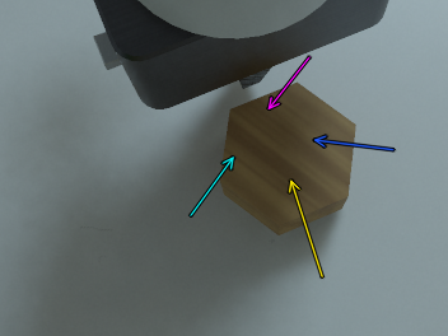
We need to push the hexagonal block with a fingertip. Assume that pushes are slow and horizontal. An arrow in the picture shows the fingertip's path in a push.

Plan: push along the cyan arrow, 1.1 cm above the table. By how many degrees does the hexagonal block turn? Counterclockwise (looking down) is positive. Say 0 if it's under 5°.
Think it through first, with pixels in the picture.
The push goes from (190, 215) to (232, 157).
In the picture, it goes mostly up.
The center of mass is at (287, 160).
The push's line passes left of the center of mass.
Pushing up, left of the center of mass, turns it clockwise.
Answer: -18
